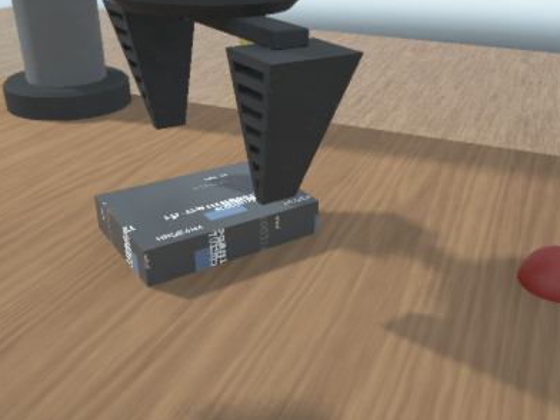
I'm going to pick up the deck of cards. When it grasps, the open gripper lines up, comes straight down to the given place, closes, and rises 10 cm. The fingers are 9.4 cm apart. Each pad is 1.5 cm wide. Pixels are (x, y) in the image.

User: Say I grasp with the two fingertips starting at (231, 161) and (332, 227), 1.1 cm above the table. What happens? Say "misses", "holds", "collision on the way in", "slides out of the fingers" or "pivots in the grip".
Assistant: holds
